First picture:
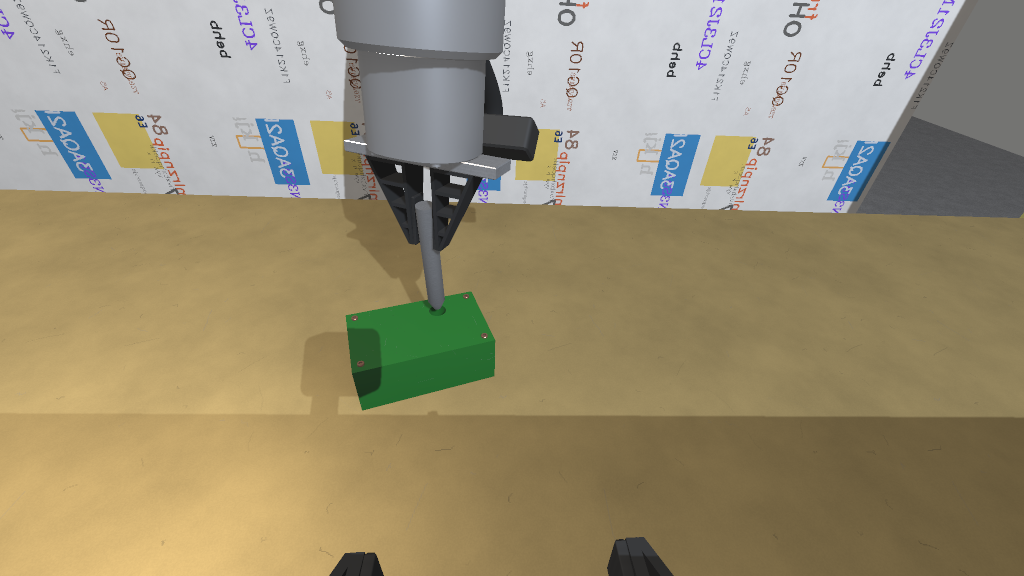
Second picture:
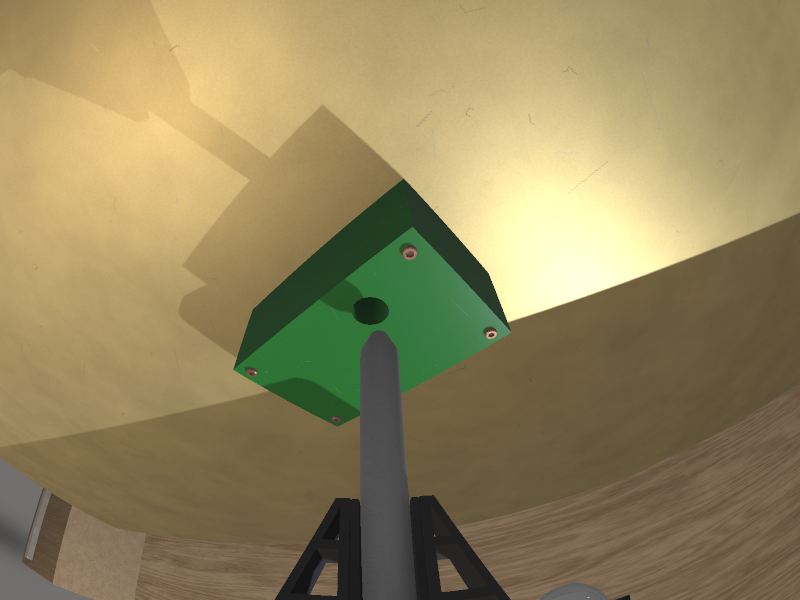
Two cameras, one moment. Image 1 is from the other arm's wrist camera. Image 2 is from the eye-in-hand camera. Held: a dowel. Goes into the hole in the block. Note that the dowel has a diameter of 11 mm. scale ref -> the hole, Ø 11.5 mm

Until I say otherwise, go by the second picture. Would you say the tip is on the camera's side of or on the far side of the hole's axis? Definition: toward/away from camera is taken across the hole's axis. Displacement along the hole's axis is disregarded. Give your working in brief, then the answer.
The second picture: tip at (378, 336), hole at (370, 311)
The first picture: tip at (437, 306), hole at (437, 310)
Let g be the gap along the axis, d the offset away from the second picture's camera, and s the offset to the right in the second picture
s ≈ 2.5 mm
In the second picture it looks 7.4 mm out along the axis: 0.67 g + 0.74 d - 0.01 s = 7.4
In the first picture it looks 2.4 mm out along the axis: 0.77 g - 0.53 d - 0.35 s = 2.4
Solving: g = 6.9 mm, d = 3.8 mm
Final answer: far side

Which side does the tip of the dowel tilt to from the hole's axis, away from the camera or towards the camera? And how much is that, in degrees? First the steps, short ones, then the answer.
If it were straight, the dowel would be seen about 46° from end-on
It's seen about 49° from end-on
Its back end leans 49 - 46 = 3° away from the camera, so its tip points towards the camera
Final answer: towards, 3 degrees
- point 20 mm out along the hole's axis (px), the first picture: (435, 287)
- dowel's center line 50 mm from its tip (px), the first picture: (429, 244)
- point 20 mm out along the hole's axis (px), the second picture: (370, 361)
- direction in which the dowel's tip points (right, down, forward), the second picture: [-0.06, -0.69, 0.72]
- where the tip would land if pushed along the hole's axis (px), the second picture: (378, 320)
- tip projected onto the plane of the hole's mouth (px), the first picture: (438, 314)

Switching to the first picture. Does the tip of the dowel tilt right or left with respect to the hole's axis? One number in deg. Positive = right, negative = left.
1
